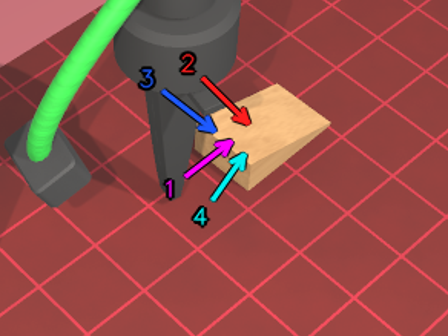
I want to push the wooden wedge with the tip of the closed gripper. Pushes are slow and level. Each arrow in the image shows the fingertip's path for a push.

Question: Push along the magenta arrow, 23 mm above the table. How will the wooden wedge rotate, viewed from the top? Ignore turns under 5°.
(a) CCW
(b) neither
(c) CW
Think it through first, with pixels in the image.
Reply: The push goes from [186, 175] to [230, 142].
In the image, it goes mostly right.
The center of mass is at [252, 136]. Projected to the push's height, it's at [254, 123].
The push's line passes through the center of mass.
Pushing right, through the center of mass, slides it with almost no turn.
Answer: b
